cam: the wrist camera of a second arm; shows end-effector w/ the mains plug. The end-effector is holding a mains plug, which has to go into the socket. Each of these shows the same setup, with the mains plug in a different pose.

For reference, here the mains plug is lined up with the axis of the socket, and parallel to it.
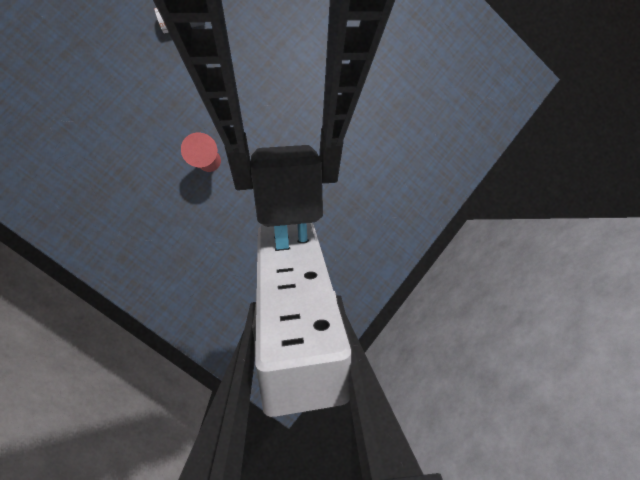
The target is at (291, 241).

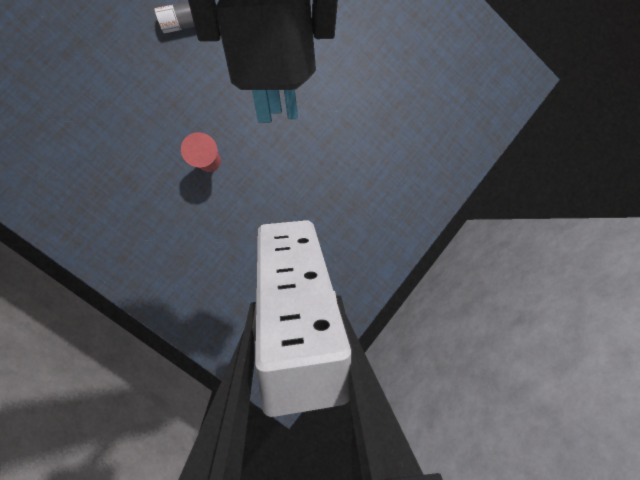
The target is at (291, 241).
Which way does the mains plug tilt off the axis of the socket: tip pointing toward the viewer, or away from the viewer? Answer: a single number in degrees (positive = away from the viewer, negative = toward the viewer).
8

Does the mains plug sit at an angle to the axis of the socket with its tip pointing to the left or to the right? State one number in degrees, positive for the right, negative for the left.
4

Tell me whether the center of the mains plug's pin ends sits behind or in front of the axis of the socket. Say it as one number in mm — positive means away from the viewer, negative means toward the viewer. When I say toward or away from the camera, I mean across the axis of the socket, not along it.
5.4

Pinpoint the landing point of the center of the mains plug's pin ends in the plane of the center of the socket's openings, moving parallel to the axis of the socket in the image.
(290, 237)

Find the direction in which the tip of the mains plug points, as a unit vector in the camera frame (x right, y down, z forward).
[0.07, 0.81, 0.58]

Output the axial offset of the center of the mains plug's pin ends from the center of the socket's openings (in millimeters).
62.0

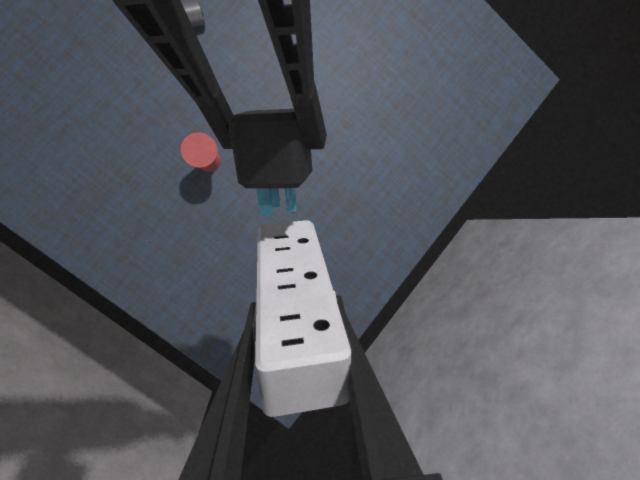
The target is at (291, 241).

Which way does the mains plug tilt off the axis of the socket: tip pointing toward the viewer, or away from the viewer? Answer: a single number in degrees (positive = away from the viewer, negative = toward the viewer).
-4

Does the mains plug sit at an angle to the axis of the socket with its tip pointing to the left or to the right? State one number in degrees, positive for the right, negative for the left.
1

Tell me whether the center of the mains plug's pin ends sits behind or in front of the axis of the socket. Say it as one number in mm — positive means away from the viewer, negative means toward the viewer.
-0.6

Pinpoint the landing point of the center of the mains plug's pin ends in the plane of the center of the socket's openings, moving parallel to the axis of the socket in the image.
(283, 243)

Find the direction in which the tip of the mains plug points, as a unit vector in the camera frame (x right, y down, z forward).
[0.05, 0.92, 0.39]

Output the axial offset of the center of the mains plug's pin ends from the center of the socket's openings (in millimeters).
18.1

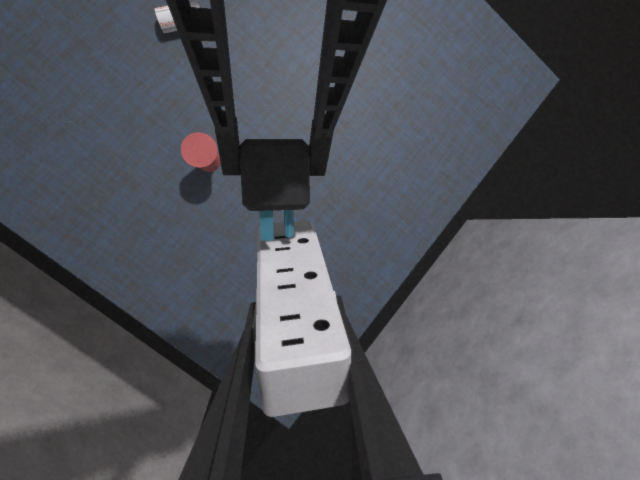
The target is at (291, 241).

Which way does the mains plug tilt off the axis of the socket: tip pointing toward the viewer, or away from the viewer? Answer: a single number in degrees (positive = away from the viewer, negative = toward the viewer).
-15

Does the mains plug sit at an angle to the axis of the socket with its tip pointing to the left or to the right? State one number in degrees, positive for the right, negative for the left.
-3

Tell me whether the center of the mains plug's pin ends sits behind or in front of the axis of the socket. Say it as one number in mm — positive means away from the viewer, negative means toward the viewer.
-3.6

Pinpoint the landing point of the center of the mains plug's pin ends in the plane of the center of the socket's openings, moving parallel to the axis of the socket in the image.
(278, 246)

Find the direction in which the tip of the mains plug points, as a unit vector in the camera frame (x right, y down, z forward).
[0.01, 0.98, 0.20]

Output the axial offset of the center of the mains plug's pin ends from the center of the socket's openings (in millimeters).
5.6

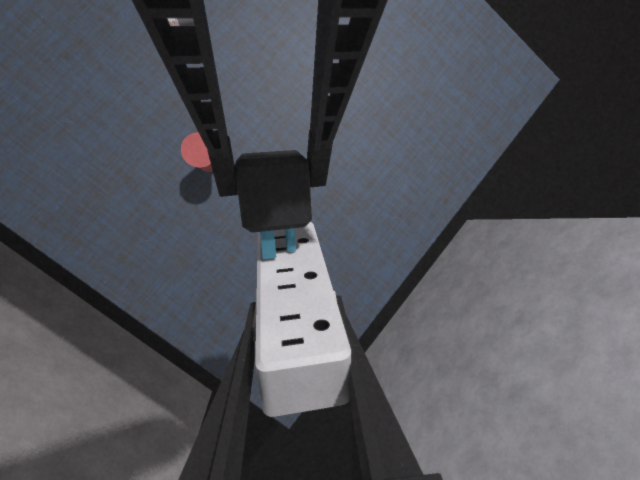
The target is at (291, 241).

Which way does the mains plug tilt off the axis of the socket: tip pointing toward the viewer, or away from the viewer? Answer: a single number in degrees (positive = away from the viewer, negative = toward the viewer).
-8

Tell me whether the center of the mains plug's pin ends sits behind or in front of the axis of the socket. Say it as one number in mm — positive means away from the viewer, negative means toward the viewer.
-11.0

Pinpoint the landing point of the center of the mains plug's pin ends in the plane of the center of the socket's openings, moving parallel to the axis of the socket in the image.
(279, 253)

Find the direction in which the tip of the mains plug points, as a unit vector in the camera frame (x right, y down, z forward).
[0.04, 0.94, 0.33]

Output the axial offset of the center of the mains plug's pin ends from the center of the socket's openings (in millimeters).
1.0

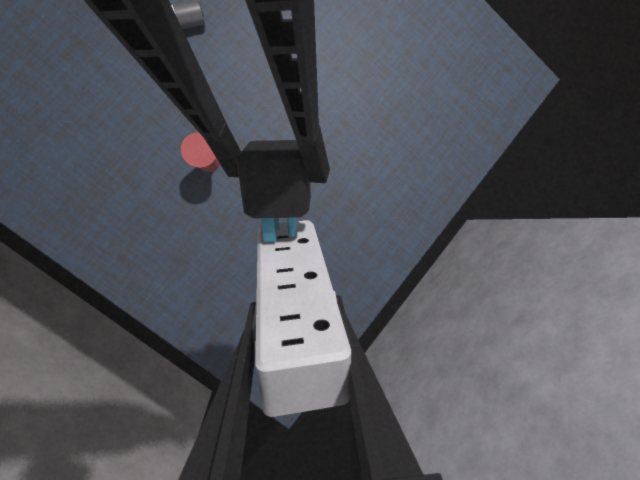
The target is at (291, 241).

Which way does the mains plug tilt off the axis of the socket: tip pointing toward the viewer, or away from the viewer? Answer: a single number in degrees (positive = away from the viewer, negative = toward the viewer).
0

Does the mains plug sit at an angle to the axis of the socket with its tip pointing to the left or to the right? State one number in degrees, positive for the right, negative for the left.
0

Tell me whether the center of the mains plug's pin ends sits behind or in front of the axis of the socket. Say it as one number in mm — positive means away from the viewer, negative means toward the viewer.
4.0

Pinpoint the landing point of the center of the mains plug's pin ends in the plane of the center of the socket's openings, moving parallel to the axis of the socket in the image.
(282, 239)

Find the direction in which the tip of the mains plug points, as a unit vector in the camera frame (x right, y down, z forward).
[0.02, 0.89, 0.45]

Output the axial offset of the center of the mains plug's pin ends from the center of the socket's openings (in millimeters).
2.4
